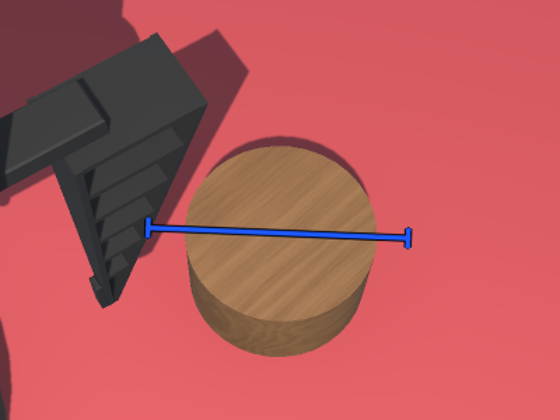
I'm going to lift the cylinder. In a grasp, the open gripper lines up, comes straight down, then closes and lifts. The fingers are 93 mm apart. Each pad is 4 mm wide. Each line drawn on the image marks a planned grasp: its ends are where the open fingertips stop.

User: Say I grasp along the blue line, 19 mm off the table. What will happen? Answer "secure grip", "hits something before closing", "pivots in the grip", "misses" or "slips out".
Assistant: secure grip
